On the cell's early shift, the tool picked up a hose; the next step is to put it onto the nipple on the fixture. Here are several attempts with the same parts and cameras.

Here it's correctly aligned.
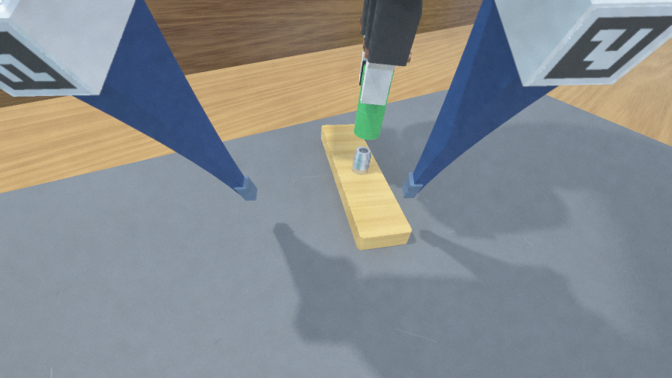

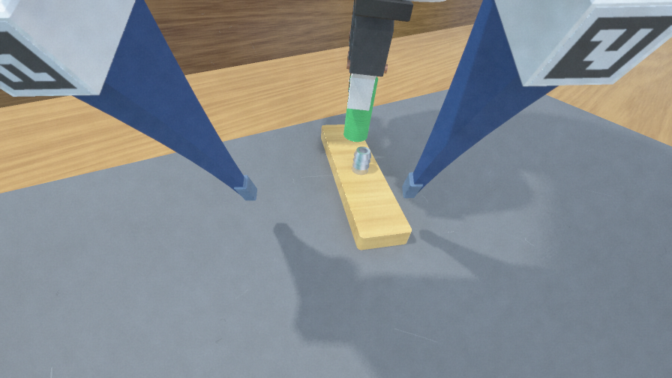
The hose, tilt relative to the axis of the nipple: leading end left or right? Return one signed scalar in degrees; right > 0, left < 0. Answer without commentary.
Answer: 0

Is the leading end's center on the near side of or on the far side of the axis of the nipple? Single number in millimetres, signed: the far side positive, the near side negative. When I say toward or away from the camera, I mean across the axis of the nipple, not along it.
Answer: 12.9

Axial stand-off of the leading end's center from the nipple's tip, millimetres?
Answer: 3.2 mm

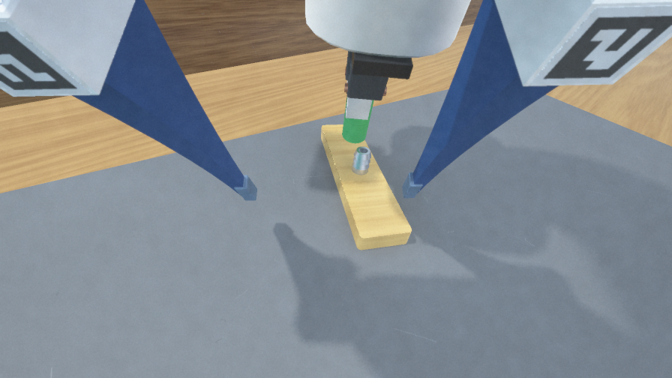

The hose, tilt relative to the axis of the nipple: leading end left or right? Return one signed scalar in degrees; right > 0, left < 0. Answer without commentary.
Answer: -1

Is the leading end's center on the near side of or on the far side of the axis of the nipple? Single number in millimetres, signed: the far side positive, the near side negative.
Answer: 11.9

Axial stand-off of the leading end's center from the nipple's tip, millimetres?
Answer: 4.1 mm

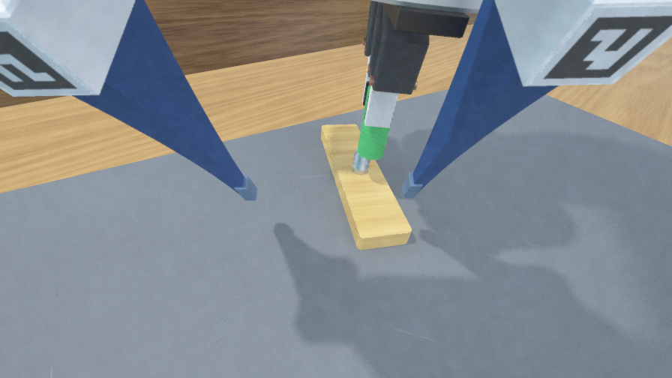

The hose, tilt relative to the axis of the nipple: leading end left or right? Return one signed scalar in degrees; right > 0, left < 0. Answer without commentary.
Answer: 0

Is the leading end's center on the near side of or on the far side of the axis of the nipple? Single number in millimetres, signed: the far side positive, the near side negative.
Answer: -9.9

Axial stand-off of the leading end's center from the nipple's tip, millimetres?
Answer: 6.0 mm

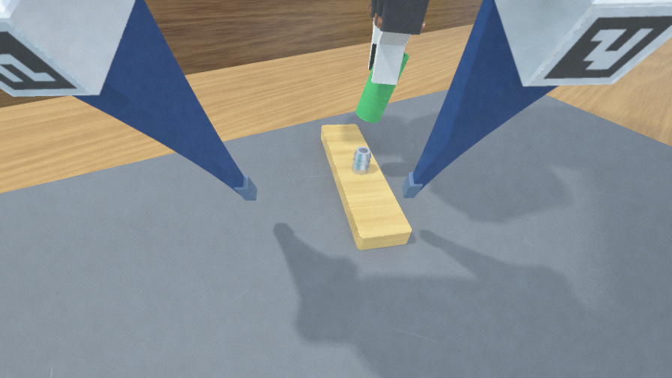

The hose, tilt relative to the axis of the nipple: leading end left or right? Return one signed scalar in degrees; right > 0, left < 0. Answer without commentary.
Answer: -12

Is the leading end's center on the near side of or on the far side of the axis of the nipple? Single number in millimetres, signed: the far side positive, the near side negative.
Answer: 8.2

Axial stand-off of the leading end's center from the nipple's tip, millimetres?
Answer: 23.3 mm

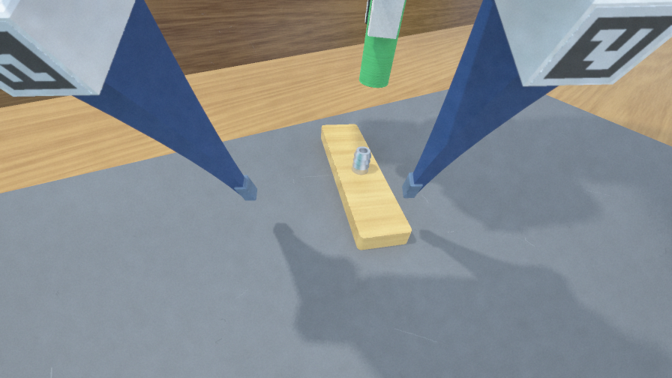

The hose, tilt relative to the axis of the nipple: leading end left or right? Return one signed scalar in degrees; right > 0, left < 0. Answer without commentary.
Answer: 0

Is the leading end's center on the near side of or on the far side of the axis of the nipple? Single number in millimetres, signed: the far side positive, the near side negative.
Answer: 1.9

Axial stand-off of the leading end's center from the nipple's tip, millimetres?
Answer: 48.6 mm

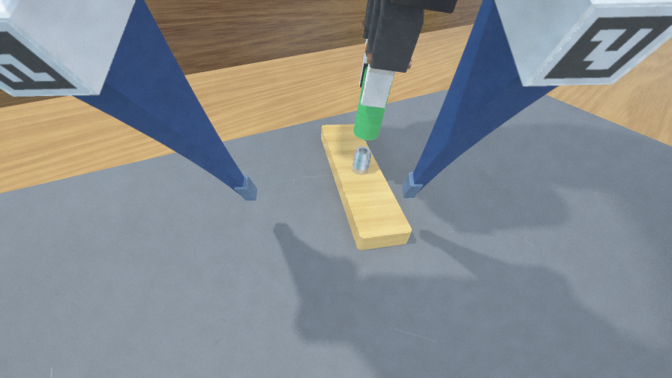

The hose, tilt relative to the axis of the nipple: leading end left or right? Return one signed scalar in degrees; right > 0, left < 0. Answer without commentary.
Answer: -2

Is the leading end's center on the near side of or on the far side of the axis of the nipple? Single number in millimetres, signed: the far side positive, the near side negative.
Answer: 5.1

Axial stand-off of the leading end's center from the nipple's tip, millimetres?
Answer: 11.0 mm

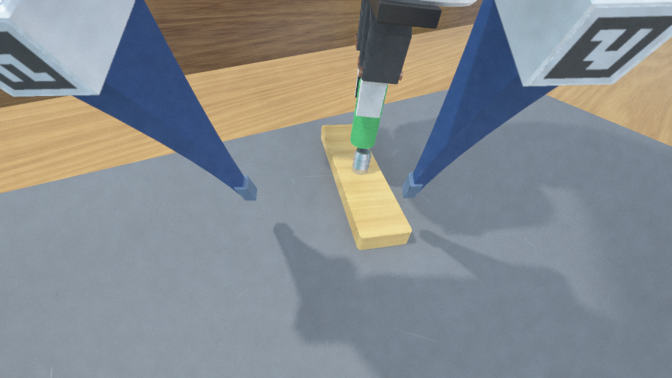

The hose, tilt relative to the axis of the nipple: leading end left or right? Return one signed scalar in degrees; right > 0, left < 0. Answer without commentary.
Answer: -1

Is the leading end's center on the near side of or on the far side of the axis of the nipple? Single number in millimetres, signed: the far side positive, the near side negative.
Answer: 3.7

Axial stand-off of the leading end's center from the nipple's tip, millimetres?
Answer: 4.9 mm
